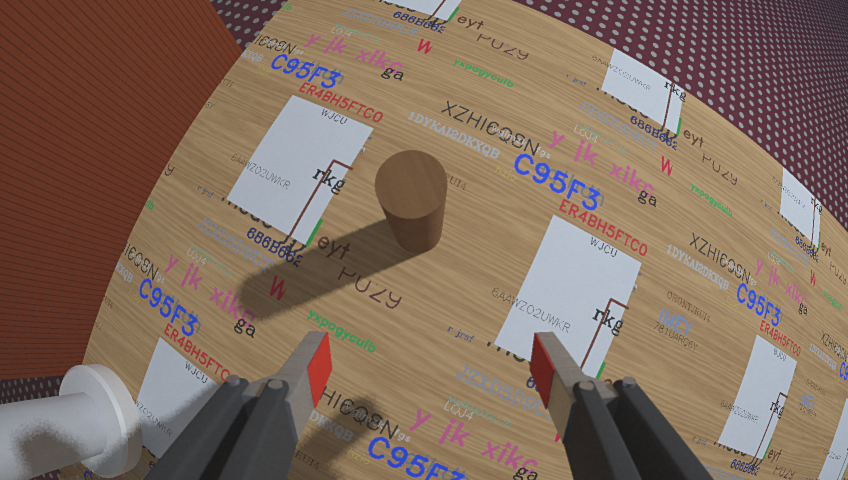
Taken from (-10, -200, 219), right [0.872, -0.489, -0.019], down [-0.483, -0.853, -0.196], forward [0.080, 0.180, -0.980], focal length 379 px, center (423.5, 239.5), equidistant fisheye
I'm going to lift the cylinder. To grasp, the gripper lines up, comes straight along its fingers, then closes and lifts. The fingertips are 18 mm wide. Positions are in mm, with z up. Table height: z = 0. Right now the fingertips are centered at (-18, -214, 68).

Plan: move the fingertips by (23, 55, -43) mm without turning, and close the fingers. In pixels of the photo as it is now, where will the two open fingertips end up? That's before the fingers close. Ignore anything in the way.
(342, 231) and (494, 231)

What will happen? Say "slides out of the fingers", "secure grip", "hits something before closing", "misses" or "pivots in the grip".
secure grip

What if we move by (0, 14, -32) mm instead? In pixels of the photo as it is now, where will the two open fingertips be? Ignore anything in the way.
(334, 320) and (501, 322)

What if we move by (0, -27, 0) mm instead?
(363, 409) and (561, 405)

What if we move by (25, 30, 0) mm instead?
(348, 256) and (545, 257)
